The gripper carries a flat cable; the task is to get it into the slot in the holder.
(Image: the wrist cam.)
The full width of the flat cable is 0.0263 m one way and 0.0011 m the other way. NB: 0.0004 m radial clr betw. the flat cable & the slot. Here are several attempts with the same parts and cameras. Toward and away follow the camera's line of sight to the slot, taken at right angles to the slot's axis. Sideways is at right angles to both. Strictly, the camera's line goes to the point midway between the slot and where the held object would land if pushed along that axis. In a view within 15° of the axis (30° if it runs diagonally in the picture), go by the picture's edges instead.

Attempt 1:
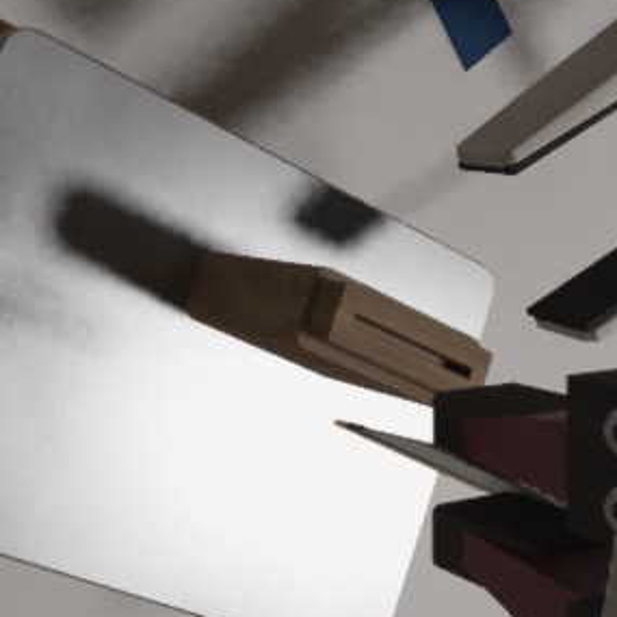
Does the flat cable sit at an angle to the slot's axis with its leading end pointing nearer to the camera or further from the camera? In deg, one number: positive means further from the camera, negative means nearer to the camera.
15
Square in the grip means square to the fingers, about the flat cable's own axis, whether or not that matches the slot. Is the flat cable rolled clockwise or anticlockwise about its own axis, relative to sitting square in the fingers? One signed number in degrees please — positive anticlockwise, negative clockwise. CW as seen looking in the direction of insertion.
-25
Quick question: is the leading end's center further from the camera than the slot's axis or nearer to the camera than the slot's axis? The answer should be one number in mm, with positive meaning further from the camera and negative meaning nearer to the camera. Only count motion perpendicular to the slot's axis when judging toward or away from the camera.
-2
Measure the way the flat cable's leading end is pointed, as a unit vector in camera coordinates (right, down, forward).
[-0.20, 0.13, 0.97]
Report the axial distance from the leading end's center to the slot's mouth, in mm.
6

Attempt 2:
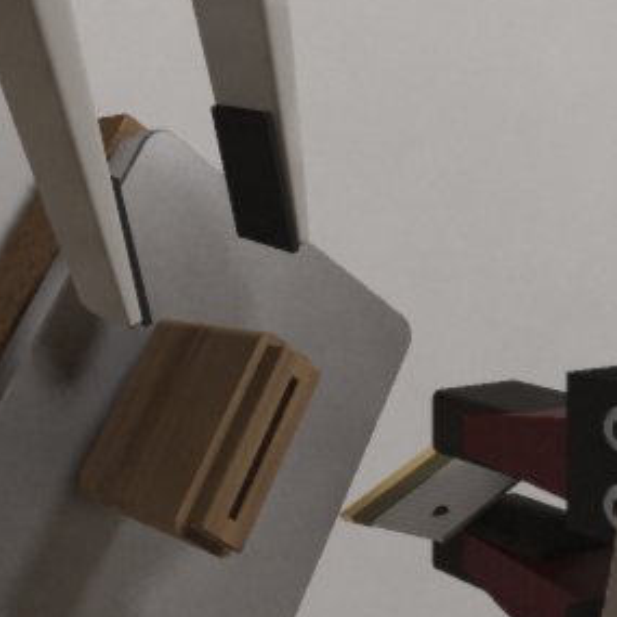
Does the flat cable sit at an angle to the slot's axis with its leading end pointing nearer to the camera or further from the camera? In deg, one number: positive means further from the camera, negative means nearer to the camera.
17
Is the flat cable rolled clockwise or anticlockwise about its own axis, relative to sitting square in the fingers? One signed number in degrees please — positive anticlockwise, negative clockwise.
29
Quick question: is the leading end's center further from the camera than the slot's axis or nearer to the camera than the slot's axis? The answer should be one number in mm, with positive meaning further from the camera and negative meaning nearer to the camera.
7
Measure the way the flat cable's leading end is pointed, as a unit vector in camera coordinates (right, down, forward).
[-0.23, 0.21, 0.95]
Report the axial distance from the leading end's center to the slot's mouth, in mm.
26

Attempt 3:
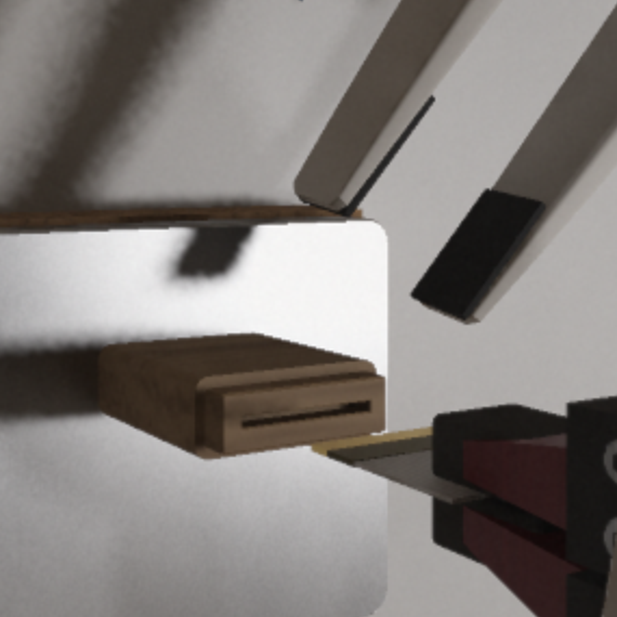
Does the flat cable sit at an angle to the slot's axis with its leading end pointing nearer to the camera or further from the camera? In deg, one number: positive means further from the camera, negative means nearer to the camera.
0
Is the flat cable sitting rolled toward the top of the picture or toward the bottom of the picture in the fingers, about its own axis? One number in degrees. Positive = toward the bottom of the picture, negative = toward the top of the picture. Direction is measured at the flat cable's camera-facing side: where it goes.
0
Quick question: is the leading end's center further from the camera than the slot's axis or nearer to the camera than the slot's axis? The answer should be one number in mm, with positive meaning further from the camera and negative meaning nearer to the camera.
0
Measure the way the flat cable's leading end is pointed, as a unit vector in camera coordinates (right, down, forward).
[-0.44, 0.00, 0.90]
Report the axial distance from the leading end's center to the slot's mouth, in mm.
17
